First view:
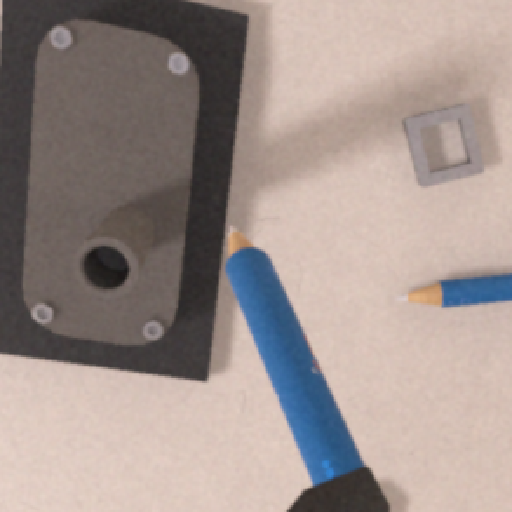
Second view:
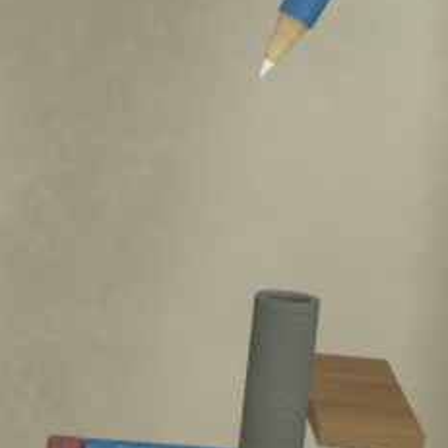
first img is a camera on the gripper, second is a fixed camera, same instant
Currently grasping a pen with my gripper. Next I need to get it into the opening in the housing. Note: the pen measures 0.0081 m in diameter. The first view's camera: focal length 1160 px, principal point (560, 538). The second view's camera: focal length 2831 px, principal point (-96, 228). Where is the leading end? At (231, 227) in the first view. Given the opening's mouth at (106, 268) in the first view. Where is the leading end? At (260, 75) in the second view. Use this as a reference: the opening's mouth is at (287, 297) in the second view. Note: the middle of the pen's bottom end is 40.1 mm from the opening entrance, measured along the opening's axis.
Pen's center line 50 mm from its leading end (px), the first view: (304, 394)
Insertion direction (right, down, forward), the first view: [-0.26, -0.36, 0.90]
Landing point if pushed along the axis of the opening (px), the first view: (230, 206)
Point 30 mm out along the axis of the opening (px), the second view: (304, 147)
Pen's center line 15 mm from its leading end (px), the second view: (299, 12)
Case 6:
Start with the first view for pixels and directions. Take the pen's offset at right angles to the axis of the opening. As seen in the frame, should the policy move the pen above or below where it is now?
Below
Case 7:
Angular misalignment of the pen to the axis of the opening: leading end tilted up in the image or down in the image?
Up
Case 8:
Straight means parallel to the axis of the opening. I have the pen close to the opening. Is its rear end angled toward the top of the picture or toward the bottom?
Bottom
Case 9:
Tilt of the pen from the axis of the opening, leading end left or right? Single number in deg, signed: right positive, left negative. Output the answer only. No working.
-10
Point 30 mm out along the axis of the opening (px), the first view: (91, 291)
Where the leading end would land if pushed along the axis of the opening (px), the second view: (240, 266)
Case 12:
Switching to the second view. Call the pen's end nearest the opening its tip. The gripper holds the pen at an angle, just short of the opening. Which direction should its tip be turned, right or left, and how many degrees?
Right, 25 degrees
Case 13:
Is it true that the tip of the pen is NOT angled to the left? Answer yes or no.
no
